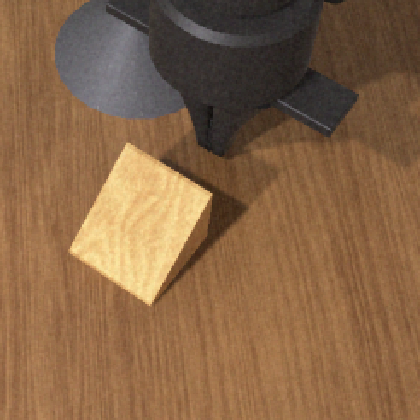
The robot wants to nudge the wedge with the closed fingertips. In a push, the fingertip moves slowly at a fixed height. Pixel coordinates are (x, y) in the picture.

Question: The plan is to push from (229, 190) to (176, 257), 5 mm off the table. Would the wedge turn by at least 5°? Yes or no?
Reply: Yes
